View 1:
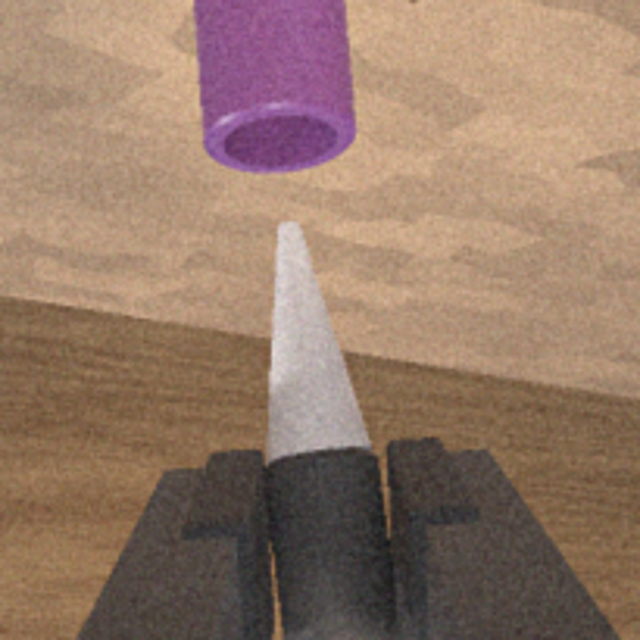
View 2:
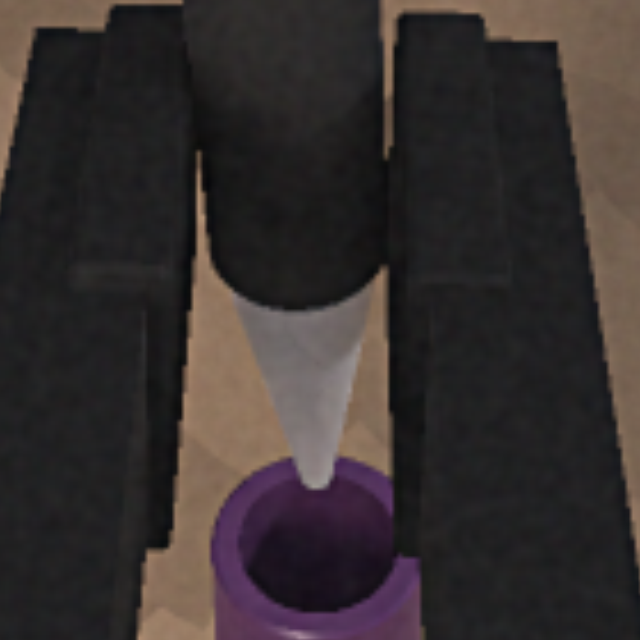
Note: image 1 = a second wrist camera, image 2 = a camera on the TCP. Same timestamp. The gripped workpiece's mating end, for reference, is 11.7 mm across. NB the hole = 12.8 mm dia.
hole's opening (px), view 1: (280, 142)
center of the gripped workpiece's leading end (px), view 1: (288, 225)
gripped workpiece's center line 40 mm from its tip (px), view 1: (335, 583)
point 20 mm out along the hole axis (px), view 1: (294, 314)
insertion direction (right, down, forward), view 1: [-0.07, -0.99, 0.15]
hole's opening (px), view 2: (318, 542)
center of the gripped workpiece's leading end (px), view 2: (316, 476)
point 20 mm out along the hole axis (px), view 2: (319, 404)
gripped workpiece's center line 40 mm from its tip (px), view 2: (289, 109)
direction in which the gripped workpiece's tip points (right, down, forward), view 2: [0.05, 0.70, 0.71]
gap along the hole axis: 9.7 mm
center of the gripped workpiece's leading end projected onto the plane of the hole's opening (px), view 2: (315, 541)
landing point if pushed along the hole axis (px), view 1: (282, 142)

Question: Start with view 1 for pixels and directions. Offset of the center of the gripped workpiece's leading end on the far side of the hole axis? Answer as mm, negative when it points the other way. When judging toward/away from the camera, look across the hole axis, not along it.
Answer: 0.1

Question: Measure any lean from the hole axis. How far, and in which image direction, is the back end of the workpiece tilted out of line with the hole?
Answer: 2.9° to the right

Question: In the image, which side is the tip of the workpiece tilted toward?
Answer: Left

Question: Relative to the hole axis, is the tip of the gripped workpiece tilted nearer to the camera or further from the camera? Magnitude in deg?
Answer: nearer, 5.9°

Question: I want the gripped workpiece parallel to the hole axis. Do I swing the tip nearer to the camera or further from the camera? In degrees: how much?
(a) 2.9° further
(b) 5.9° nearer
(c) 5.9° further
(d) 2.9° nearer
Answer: c
